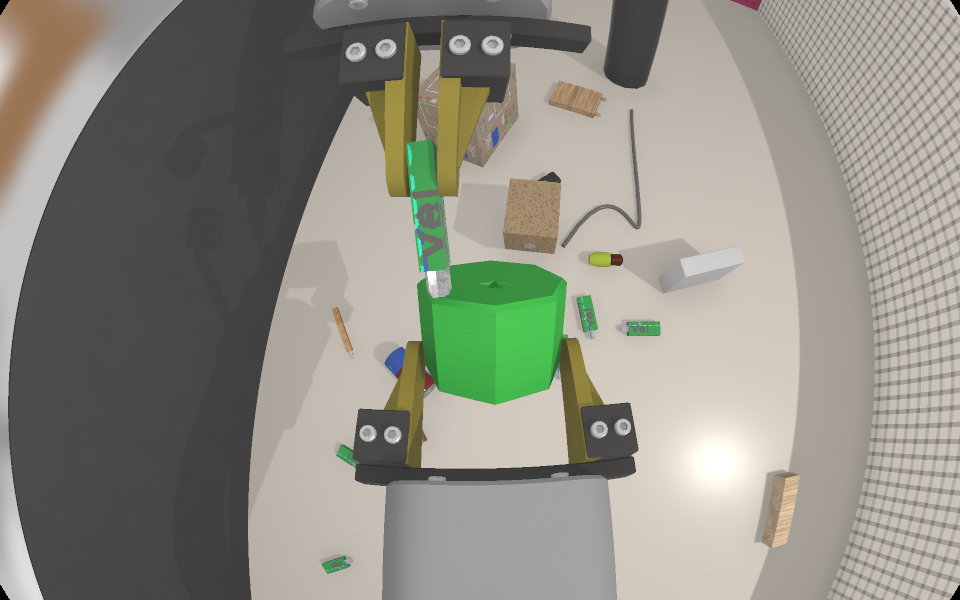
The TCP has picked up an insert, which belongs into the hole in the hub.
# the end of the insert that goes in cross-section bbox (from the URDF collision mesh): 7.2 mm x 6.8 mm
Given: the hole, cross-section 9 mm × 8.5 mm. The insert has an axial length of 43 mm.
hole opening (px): [494, 284]
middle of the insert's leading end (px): [439, 295]
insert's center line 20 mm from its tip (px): [431, 226]
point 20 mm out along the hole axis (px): [493, 225]
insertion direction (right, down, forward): [0.02, 0.93, 0.36]
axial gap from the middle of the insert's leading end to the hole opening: 3 mm
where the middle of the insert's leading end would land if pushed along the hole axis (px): [440, 304]
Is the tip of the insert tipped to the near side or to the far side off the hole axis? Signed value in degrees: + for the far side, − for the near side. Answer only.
-8
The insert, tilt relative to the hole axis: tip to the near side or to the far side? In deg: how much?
near side, 8 degrees
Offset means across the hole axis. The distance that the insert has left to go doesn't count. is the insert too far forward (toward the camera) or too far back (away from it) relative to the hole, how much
too far forward, 16 mm
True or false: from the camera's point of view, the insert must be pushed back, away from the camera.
True
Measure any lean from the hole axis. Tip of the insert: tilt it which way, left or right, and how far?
4° to the left
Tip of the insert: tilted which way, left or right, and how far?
4° to the right
